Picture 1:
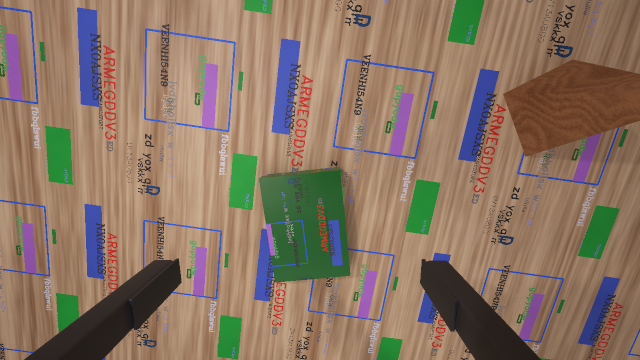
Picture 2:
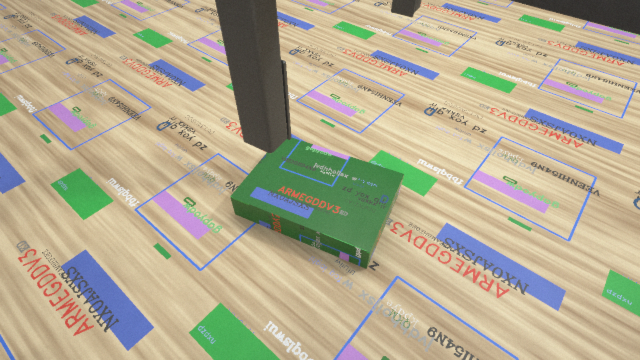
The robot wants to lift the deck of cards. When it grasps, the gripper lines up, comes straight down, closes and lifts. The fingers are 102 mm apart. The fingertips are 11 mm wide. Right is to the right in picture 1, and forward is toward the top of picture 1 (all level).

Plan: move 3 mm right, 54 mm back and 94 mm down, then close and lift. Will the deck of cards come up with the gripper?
Yes

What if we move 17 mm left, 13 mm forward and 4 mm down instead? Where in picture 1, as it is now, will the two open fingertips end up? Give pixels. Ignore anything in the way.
[143, 238] and [378, 238]

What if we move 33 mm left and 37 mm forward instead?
[89, 185] and [344, 184]
